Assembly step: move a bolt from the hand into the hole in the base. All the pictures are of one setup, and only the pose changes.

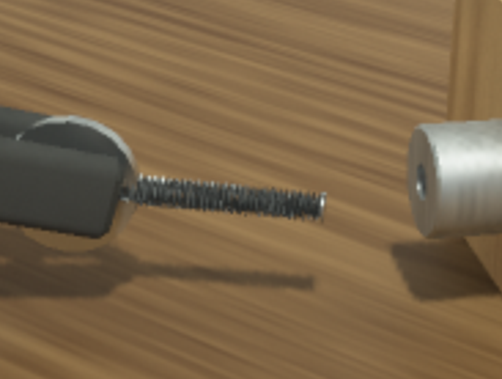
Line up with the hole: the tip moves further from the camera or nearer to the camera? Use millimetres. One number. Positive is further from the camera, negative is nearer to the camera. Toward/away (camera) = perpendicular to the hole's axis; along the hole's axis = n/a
-1.9
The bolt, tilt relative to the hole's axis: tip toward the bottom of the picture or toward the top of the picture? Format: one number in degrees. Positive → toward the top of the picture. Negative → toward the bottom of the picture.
-9
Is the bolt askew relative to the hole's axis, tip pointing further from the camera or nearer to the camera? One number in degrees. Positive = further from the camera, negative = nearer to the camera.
-17
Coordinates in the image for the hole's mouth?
(421, 181)
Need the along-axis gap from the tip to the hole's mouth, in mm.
12.0

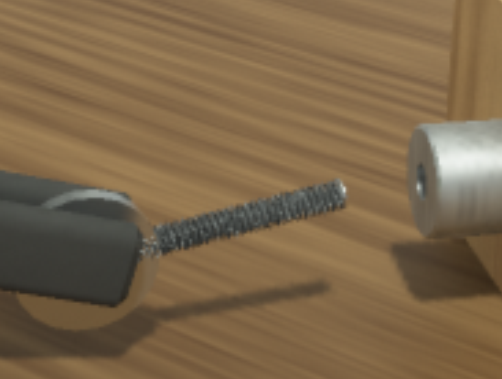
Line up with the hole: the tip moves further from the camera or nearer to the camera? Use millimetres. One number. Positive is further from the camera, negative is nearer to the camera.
+2.2
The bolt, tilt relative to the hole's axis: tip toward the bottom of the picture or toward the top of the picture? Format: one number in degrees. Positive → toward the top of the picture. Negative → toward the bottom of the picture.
+10
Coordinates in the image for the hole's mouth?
(421, 181)
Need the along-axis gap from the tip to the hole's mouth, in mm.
10.6

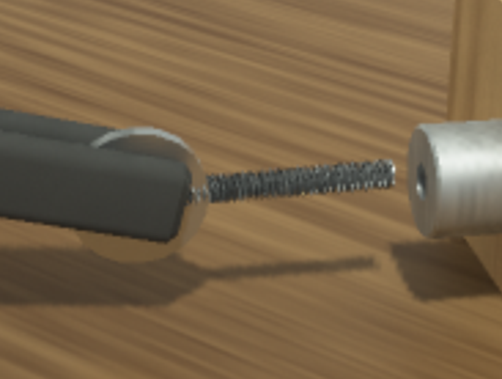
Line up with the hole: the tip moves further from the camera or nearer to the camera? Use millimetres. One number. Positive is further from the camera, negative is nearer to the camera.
-3.1
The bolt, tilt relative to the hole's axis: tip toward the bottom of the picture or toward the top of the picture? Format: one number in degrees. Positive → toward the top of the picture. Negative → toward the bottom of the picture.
+1
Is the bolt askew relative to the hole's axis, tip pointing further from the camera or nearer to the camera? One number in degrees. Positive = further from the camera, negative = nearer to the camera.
-3
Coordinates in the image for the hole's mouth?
(421, 181)
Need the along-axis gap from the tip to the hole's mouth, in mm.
2.9

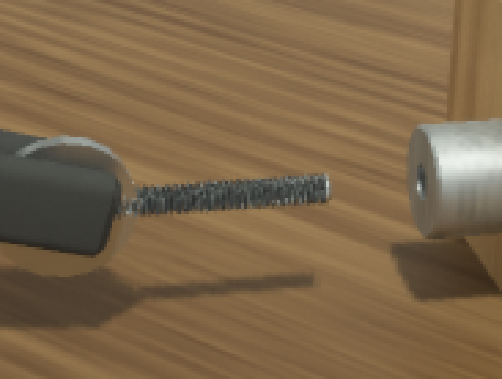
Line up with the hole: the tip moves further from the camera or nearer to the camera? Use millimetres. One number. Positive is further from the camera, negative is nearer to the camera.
0.0
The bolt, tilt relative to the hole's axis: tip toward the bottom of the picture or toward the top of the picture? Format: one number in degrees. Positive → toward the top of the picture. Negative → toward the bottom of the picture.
0
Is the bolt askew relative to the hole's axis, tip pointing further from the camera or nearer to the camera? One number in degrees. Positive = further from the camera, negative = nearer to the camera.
0
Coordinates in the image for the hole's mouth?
(421, 181)
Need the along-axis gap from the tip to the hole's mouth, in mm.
12.0

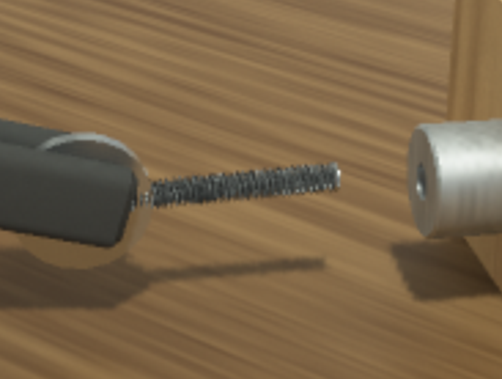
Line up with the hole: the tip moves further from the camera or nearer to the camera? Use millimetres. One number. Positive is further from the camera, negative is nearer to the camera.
-4.8
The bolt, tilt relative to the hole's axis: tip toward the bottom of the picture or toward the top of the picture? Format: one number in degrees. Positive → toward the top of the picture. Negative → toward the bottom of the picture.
+2
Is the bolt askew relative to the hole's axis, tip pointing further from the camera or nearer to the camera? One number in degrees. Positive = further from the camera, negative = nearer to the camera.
-3
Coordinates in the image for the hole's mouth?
(421, 181)
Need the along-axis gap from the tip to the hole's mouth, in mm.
9.5
